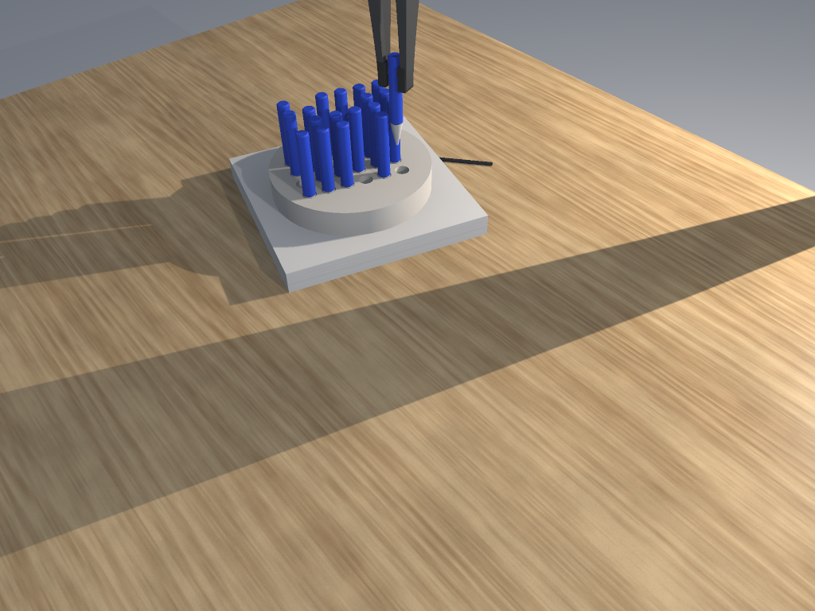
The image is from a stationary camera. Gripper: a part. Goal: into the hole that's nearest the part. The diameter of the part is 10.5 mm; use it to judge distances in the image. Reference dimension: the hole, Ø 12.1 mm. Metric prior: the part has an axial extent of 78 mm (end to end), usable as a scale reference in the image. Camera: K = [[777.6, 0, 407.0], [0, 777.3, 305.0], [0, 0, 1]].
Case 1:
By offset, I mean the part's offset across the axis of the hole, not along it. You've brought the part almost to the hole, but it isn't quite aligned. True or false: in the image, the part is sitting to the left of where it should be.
True
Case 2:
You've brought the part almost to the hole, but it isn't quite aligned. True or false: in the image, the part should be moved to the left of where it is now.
False
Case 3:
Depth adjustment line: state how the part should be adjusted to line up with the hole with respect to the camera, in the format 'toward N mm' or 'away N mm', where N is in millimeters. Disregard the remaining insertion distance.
away 2.5 mm
